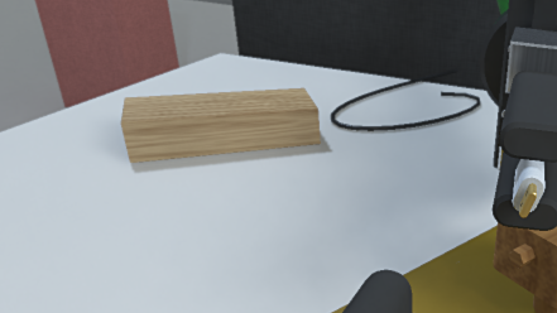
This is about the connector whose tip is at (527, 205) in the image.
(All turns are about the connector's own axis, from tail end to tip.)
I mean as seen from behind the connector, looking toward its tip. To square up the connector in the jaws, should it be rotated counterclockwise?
No
